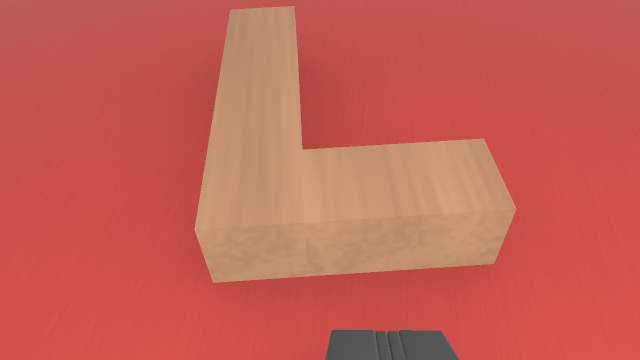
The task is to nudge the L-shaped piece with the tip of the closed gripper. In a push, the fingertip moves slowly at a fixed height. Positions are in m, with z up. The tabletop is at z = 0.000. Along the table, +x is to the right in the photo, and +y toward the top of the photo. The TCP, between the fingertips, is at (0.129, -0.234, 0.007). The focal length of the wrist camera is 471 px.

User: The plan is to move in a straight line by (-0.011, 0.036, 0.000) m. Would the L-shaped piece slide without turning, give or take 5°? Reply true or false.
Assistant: true

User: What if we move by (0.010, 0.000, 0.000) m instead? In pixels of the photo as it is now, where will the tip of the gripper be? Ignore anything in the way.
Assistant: (432, 359)

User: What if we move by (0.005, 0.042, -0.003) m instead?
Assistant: (389, 214)

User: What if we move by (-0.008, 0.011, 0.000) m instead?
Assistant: (343, 313)
